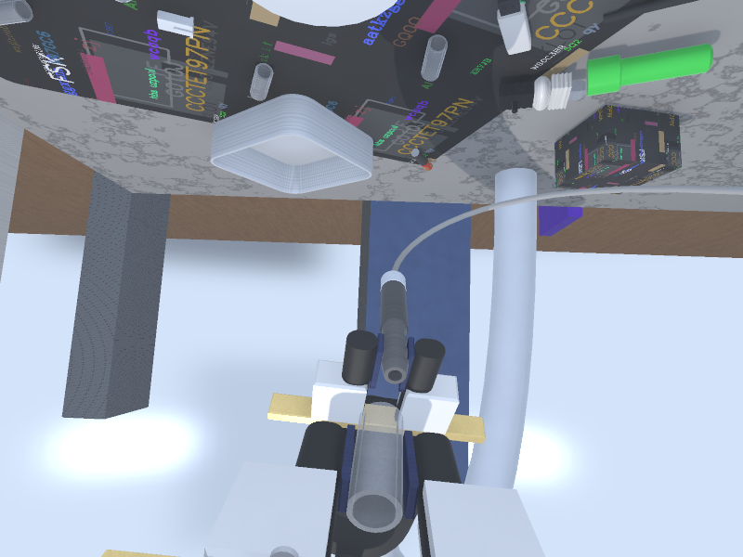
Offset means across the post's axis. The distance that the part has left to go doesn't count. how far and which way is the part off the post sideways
5 mm left

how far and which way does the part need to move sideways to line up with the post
5 mm right

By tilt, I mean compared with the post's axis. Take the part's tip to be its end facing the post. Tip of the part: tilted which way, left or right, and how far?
2° to the right

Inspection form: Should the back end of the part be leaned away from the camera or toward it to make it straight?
The back end should be leaned 10° away from the camera.

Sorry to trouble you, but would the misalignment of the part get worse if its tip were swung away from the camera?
Yes

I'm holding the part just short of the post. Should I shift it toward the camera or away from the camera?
I should shift it away from the camera.

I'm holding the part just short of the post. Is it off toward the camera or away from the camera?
It's off toward the camera.

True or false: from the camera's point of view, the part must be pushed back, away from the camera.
True
